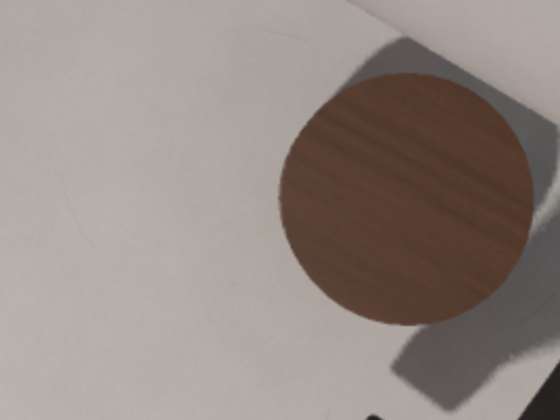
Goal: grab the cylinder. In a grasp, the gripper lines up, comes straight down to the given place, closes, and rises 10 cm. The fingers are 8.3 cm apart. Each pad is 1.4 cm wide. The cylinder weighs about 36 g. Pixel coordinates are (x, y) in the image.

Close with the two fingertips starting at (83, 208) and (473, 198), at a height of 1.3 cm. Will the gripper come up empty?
Yes
